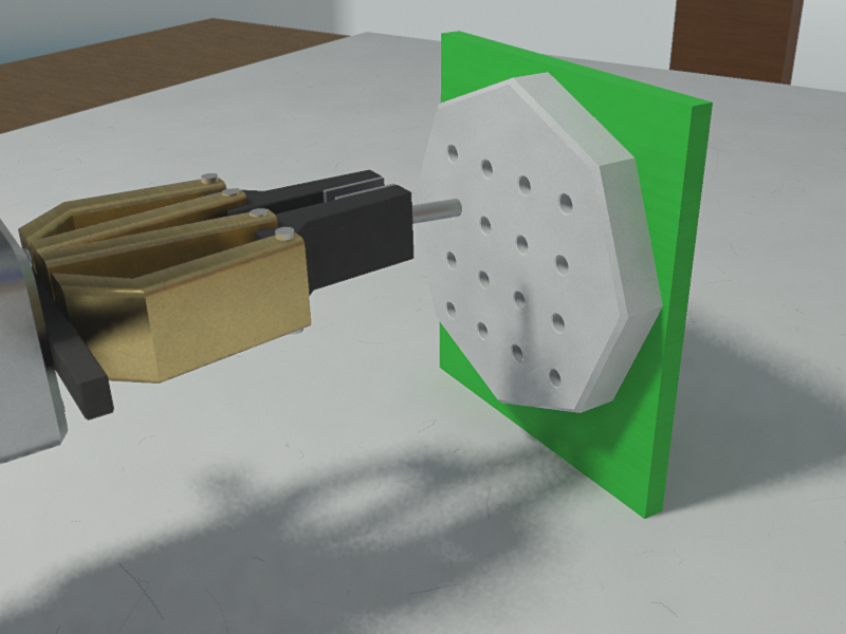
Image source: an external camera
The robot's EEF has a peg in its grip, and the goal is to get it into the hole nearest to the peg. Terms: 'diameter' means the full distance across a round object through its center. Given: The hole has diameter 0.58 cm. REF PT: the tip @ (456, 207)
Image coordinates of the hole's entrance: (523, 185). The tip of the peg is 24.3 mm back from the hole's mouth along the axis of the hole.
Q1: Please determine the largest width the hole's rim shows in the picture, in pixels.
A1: 19
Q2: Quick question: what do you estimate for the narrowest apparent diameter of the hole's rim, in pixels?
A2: 11
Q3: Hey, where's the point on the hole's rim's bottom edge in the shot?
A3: (525, 195)
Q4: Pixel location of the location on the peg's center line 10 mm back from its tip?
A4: (428, 211)
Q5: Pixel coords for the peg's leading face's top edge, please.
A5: (454, 198)
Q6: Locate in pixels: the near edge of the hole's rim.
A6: (529, 184)
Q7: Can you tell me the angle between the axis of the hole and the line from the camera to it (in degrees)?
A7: 54
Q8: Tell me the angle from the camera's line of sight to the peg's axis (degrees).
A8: 54
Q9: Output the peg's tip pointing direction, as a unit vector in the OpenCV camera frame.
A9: [0.82, -0.18, 0.55]
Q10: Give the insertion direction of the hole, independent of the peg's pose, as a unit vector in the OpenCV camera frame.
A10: [0.84, -0.24, 0.49]
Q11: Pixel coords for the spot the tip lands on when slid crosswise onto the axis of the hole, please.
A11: (457, 201)
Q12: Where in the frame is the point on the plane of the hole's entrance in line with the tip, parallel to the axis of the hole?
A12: (522, 192)
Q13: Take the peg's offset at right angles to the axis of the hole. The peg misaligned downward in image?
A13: Yes
